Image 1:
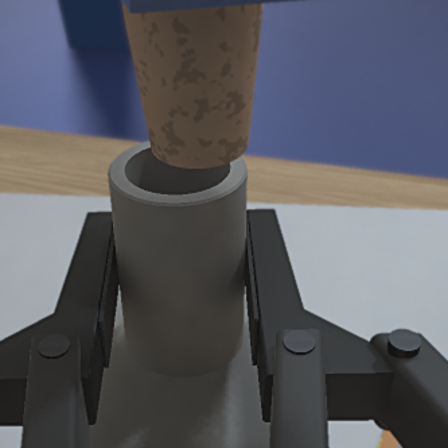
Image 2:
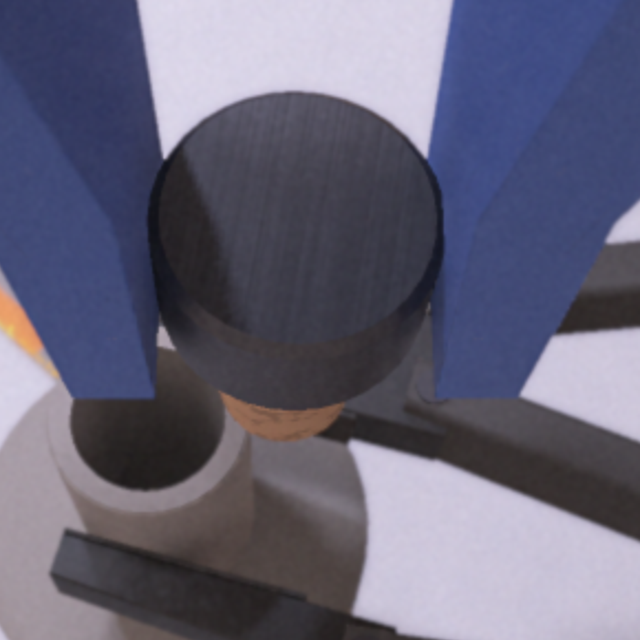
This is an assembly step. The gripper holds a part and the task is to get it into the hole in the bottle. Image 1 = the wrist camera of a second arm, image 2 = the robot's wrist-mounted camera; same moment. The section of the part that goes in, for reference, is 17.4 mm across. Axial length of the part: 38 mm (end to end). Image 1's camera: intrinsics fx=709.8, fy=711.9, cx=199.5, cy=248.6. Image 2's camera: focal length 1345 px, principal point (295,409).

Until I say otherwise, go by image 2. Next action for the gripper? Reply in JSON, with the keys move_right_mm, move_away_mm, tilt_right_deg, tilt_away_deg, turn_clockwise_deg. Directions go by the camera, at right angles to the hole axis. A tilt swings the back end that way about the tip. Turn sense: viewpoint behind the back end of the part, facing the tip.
{"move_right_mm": -15.4, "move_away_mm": 2.1, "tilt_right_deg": -1, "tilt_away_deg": 2, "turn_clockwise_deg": 0}
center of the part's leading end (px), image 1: (199,143)
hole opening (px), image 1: (177,167)
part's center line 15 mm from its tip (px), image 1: (194,40)
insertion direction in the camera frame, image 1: [0.02, 0.81, 0.58]
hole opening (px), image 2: (147,417)
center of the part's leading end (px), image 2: (284,380)
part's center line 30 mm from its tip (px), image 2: (294,257)
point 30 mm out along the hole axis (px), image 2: (120,304)
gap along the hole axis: 12.1 mm
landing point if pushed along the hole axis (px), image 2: (283,420)
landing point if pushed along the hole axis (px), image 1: (201,215)
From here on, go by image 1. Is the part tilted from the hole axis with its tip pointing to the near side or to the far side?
far side
